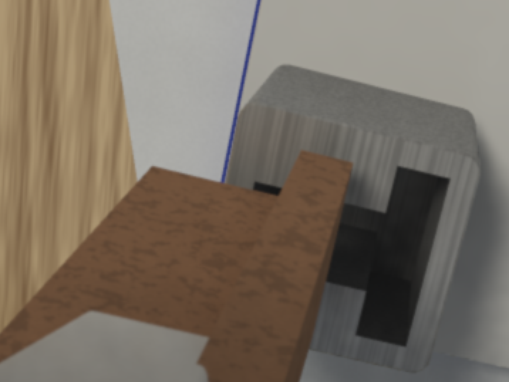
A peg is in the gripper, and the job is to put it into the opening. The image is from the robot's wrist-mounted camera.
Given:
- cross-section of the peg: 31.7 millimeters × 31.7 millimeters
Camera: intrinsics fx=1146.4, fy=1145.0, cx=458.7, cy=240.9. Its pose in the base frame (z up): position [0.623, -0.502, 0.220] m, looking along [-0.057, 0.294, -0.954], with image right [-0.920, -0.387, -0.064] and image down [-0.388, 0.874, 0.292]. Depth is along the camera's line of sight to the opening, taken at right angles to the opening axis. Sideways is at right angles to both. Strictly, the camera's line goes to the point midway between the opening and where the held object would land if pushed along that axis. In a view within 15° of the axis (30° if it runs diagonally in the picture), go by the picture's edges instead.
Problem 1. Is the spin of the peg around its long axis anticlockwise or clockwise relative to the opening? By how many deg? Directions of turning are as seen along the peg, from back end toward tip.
0°
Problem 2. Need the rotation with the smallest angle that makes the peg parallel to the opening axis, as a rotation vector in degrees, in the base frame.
[2, 0, 0]
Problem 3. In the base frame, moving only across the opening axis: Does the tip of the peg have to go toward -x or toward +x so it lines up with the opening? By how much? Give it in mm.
-x, 16.2 mm
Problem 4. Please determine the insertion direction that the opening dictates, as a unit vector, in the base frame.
[0.08, 0.01, -1.00]
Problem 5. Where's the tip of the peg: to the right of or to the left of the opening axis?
left
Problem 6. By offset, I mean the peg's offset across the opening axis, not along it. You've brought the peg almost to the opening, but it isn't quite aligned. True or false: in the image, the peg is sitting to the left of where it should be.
True
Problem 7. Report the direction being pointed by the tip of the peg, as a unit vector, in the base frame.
[0.08, -0.02, -1.00]
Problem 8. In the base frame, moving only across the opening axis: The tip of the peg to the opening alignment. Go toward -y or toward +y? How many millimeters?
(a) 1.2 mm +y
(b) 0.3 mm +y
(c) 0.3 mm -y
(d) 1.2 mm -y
d
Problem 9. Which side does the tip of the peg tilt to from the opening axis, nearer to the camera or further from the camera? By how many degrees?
nearer, 2°
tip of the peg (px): [239, 228]
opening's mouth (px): [337, 243]
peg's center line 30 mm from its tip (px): [201, 298]
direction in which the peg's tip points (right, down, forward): [0.00, -0.34, 0.94]
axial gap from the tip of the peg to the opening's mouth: 7.6 mm
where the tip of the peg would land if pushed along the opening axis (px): [247, 215]
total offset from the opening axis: 16.3 mm
